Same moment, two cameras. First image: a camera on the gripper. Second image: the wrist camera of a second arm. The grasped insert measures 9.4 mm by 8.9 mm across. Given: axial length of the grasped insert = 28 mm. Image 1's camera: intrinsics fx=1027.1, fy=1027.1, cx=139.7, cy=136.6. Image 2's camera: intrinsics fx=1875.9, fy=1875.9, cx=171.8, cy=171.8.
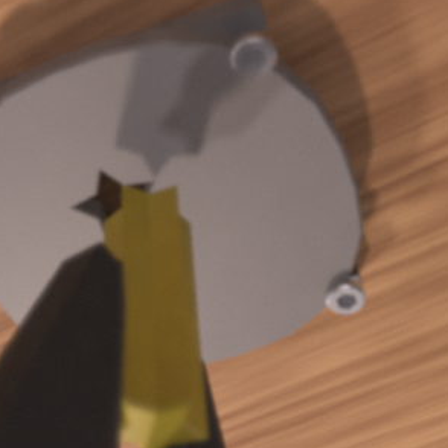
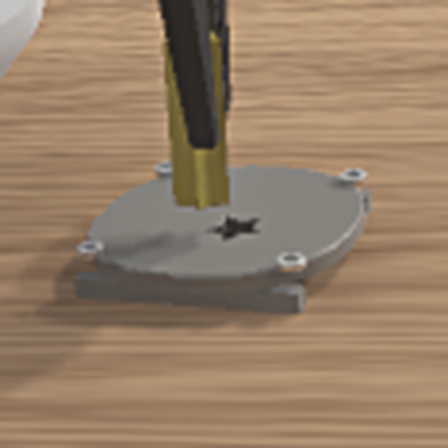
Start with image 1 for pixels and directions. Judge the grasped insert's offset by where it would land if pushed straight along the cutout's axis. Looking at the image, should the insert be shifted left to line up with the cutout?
Yes
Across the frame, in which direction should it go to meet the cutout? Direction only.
left
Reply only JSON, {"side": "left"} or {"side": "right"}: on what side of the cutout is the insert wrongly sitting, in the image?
{"side": "right"}
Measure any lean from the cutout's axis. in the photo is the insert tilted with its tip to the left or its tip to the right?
left
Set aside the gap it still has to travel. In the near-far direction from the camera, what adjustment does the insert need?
Move it farther from the camera.
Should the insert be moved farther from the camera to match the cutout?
Yes
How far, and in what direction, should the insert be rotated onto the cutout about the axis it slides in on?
12 degrees clockwise
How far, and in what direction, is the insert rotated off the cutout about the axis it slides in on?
12 degrees counterclockwise
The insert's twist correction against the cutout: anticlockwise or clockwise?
The twist correction is clockwise.
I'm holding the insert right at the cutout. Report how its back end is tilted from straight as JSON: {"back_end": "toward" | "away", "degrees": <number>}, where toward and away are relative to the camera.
{"back_end": "away", "degrees": 6}
